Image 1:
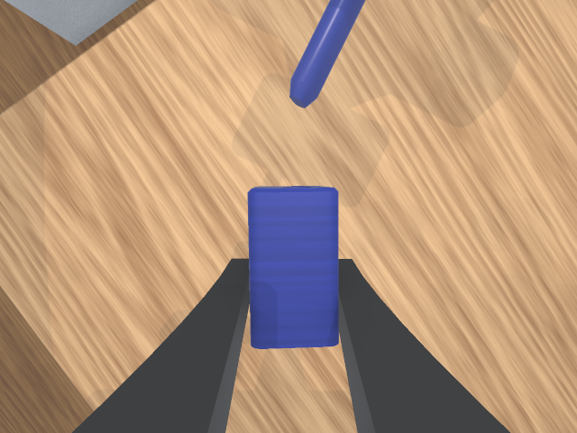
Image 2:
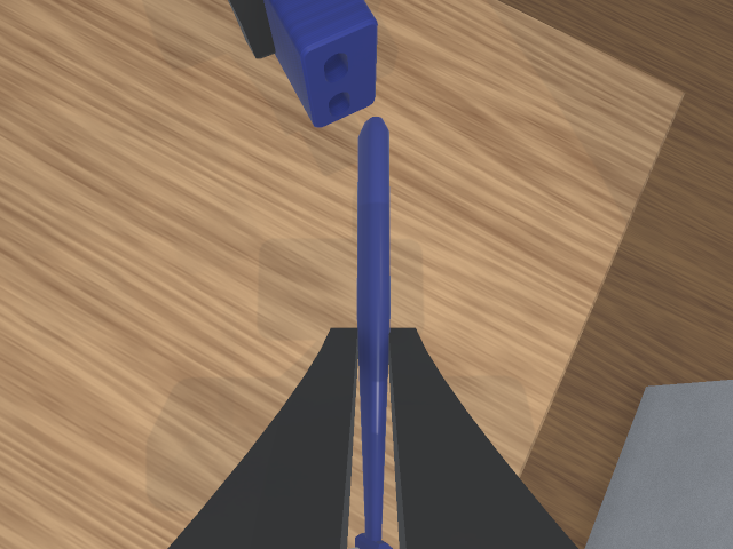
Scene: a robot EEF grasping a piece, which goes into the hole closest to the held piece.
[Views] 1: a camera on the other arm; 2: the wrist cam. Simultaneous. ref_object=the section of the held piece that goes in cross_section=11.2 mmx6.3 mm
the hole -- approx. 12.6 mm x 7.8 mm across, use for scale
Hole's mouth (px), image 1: (298, 187)
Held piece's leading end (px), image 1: (297, 102)
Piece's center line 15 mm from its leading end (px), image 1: (321, 53)
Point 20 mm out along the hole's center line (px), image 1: (297, 117)
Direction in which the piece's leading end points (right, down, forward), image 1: [-0.44, 0.90, -0.01]
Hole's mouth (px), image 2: (336, 68)
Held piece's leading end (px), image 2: (373, 121)
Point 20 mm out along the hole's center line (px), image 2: (366, 121)
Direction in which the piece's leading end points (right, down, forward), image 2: [0.00, -0.98, 0.19]
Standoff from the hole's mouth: 23.3 mm
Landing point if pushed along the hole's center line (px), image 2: (336, 57)
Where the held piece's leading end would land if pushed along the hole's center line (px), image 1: (298, 187)
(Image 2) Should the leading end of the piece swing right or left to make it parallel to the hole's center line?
Left
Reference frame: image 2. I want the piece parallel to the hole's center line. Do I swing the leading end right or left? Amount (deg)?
27° left
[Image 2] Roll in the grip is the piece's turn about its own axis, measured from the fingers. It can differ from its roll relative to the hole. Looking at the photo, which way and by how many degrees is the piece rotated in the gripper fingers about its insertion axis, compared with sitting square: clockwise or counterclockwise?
clockwise, 30°
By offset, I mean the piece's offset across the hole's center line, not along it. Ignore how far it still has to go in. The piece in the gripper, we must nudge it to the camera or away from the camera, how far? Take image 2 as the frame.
Away from the camera, 4.4 mm.
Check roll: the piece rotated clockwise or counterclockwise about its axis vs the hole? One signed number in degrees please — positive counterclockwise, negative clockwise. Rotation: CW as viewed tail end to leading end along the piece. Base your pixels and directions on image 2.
-28
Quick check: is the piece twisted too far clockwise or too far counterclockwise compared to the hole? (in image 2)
clockwise
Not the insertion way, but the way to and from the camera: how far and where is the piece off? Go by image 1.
4.6 mm too close to the camera
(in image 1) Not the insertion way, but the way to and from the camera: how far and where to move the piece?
4.6 mm farther from the camera
